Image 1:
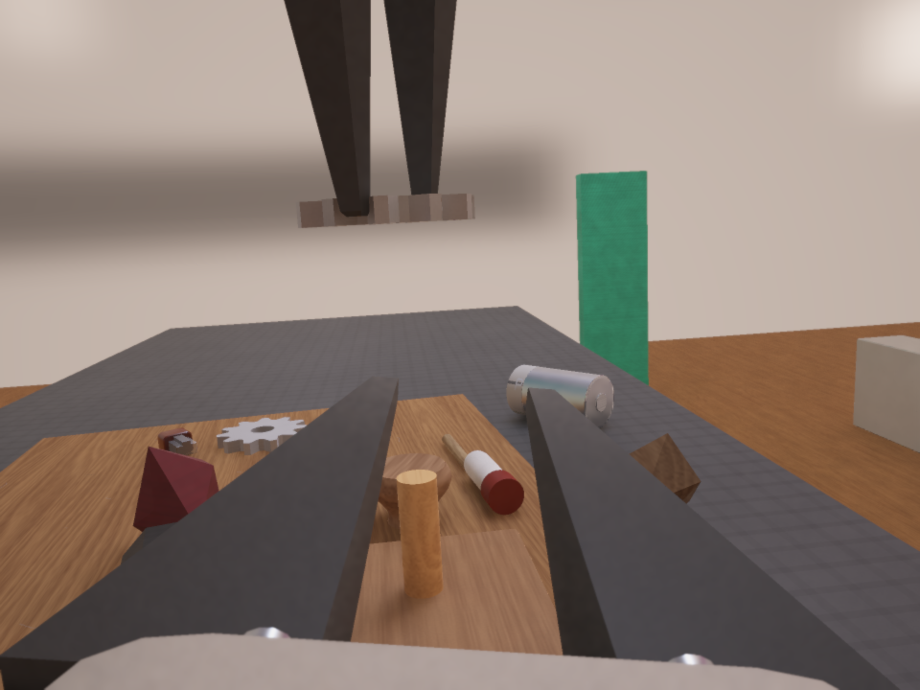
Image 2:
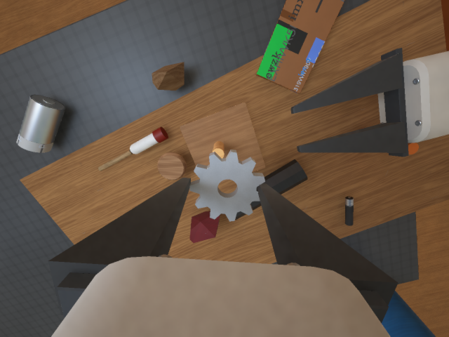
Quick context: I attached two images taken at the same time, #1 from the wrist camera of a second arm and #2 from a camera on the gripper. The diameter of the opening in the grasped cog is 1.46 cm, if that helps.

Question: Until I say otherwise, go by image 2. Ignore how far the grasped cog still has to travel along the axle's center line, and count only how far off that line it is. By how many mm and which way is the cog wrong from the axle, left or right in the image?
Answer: 9.6 mm right
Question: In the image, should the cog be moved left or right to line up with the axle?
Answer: Left
